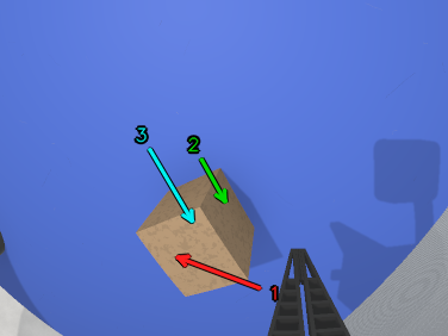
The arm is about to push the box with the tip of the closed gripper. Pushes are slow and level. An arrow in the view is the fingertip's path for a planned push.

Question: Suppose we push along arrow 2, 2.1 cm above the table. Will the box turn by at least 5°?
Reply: Yes.
